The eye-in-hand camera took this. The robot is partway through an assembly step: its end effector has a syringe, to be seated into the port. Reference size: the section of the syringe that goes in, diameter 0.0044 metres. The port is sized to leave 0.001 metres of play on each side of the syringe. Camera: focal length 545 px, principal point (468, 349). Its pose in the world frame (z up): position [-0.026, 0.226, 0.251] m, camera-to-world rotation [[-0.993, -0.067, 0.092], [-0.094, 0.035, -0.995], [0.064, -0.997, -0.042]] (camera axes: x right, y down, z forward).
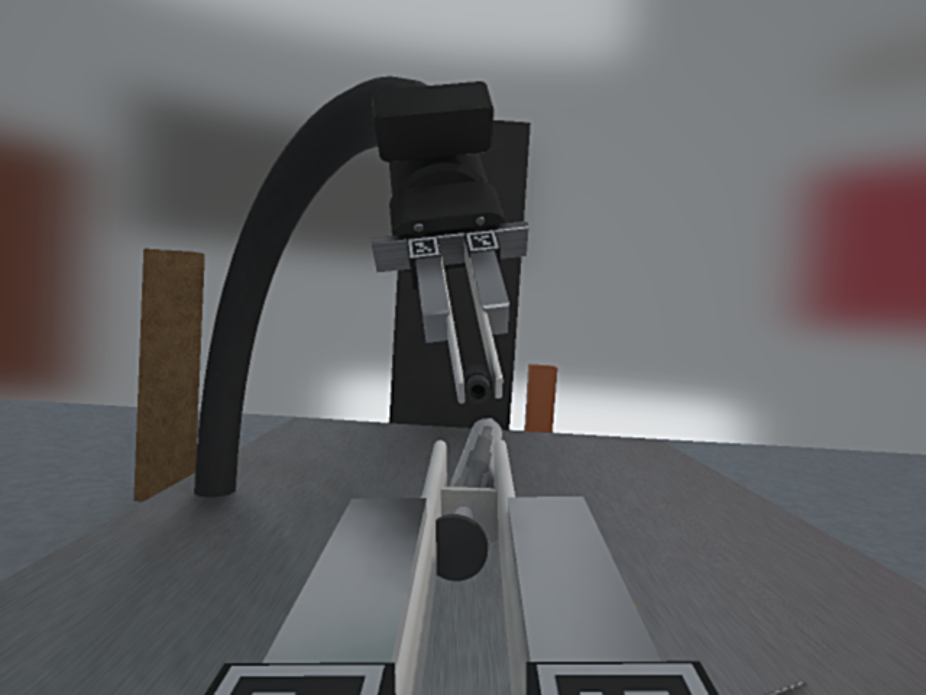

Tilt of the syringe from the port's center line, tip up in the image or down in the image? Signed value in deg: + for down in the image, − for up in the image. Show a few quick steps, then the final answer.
Tip at (489, 422)
50 mm back along its center line: (477, 467)
If it were straight, that would be at (494, 469)
The difference has a component of 1.6 px up in the image
At about 3.62 px/mm, that's 1.6 / 3.62 = 0.4 mm
Its back end leans asin(0.4 / 50) = 0° that way
=> 0
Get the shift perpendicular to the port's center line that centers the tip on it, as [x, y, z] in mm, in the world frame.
[4.4, 0.7, 4.9]
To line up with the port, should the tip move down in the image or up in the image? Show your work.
Tip at (489, 422), port at (478, 391)
Gap along the axis ≈ 31.0 mm
Pushed straight in, it lands at (487, 404)
Its miss has a component of 12.2 px down in the image
Scale that way ≈ 2.37 px/mm
Offset = 12.2 / 2.37 = 5.1 mm
=> up
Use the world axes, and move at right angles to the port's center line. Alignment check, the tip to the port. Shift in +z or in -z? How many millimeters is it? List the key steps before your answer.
Move right ≈ -4.1 mm, along [-0.99, -0.08, 0.06]
Move down in the image ≈ -5.2 mm, along [-0.06, -0.08, -1.00]
z: -4.1 × 0.06 + -5.2 × -1.0 = 5.0 mm
=> +z, 5.0 mm
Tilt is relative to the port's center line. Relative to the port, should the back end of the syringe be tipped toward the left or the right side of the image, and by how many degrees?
Toward the right side, 5 degrees
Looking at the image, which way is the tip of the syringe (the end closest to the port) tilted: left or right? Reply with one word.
right
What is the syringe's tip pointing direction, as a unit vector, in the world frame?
[-0.01, -1.00, 0.07]
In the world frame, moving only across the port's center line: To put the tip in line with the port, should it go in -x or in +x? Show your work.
Move right ≈ -4.1 mm, along [-0.99, -0.08, 0.06]
Move down in the image ≈ -5.2 mm, along [-0.06, -0.08, -1.00]
x: -4.1 × -0.99 + -5.2 × -0.06 = 4.4 mm
=> +x
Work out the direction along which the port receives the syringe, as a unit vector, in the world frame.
[0.08, -0.99, 0.08]
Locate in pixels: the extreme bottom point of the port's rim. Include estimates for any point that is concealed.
(477, 399)
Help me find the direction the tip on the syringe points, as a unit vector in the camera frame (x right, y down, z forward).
[0.11, -0.11, 0.99]
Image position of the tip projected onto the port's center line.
(478, 408)
